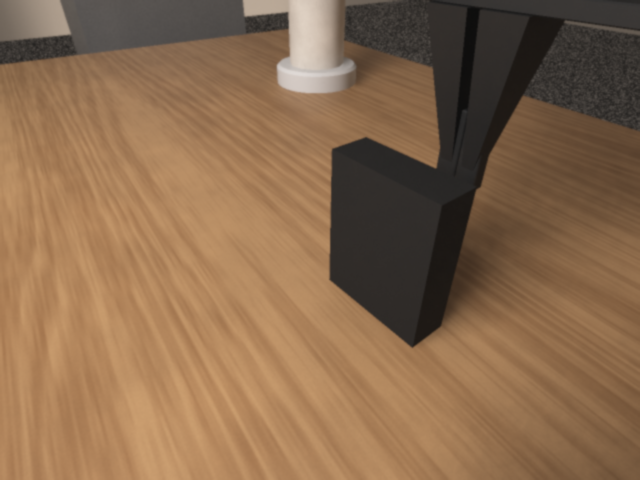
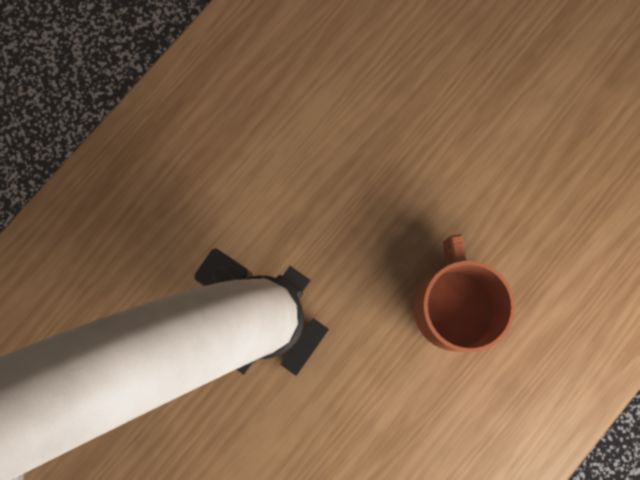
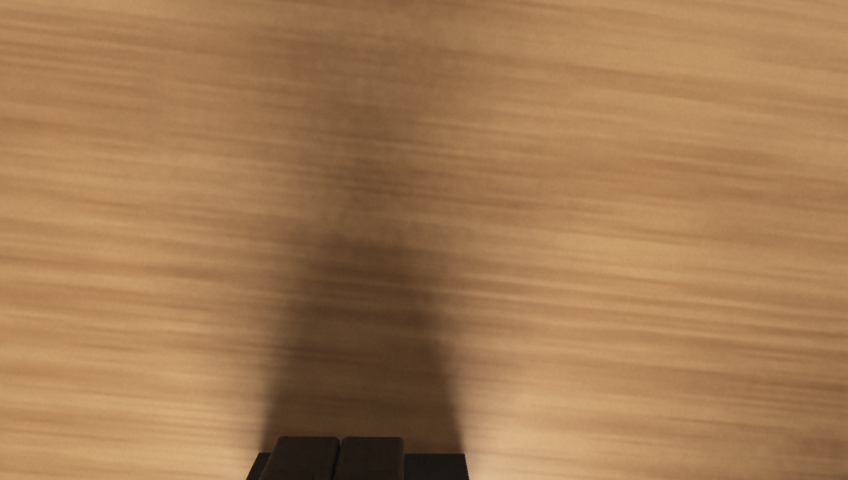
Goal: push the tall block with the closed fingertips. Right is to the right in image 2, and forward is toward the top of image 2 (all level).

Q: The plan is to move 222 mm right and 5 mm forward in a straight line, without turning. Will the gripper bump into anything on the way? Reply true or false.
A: true
